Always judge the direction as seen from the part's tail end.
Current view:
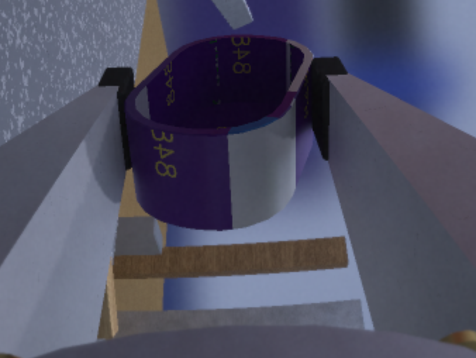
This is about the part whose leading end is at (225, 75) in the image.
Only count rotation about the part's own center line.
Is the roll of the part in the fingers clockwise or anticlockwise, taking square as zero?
Anticlockwise

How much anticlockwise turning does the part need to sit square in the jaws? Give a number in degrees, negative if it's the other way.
-19

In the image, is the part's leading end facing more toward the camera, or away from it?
Toward
